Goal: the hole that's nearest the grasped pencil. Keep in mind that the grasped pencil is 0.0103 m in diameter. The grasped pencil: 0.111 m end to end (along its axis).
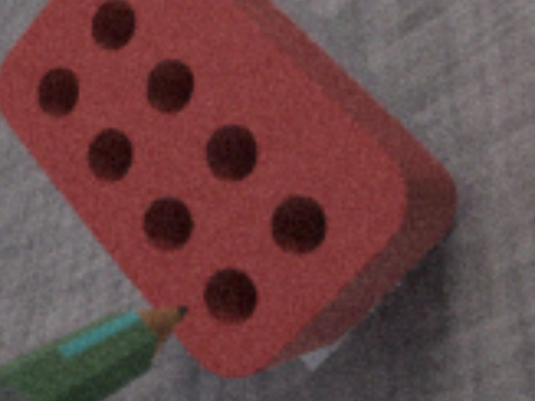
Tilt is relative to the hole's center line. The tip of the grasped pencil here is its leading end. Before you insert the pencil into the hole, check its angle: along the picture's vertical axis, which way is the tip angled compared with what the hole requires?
Up
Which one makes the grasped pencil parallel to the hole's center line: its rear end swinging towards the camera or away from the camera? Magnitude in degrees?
Away, 3°
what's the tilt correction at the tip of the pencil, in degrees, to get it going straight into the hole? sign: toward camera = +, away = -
+3°
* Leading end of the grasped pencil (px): x=185, y=308
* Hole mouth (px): x=230, y=296
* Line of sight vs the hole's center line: 26°
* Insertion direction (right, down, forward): [0.44, 0.19, 0.88]
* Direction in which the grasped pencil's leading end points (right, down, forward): [0.36, 0.06, 0.93]
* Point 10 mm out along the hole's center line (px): x=205, y=301
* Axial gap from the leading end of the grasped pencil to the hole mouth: 1.8 cm
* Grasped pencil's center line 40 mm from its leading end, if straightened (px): x=37, y=332
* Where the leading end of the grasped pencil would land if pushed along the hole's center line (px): x=231, y=300
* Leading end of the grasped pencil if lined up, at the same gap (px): x=184, y=304
